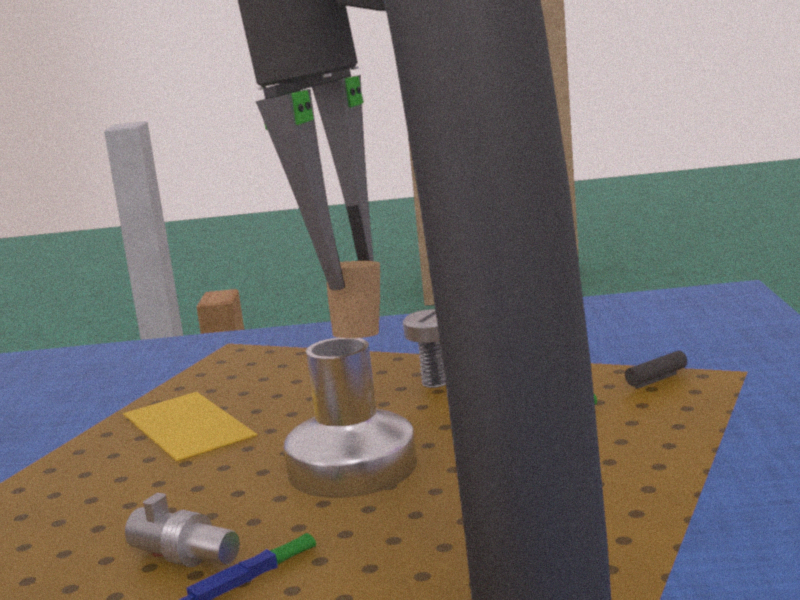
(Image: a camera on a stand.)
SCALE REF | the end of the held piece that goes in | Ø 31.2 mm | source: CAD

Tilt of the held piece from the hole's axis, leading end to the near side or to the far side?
Near side

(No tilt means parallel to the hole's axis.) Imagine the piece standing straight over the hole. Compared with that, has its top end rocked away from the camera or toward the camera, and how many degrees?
Away from the camera, 7 degrees.

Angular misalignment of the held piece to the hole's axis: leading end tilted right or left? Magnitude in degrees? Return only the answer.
Left, 4°

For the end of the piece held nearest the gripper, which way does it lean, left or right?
right

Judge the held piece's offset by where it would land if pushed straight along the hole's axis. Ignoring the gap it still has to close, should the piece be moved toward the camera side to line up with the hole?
Yes

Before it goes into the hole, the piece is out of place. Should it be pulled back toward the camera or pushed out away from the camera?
Pulled back

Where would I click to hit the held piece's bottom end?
(355, 334)

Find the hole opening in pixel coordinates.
(337, 347)

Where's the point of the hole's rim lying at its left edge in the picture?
(311, 350)

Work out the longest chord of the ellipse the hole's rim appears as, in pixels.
53 px

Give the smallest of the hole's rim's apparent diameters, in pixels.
17 px

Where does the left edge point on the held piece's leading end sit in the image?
(332, 335)

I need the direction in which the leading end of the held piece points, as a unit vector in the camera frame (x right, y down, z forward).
[0.04, 0.99, 0.15]

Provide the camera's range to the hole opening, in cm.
66.8 cm

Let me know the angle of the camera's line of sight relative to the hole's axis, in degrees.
71°

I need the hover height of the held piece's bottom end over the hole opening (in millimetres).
6.0 mm

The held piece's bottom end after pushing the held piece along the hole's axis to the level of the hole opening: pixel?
(356, 343)

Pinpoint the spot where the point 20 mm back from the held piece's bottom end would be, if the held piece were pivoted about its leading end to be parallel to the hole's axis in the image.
(352, 302)
